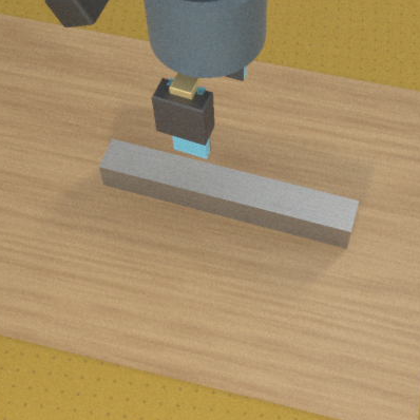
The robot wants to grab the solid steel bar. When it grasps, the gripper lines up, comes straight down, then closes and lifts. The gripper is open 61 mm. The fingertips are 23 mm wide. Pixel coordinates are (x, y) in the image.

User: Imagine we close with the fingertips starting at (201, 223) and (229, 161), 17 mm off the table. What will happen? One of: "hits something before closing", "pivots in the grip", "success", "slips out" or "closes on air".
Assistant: success
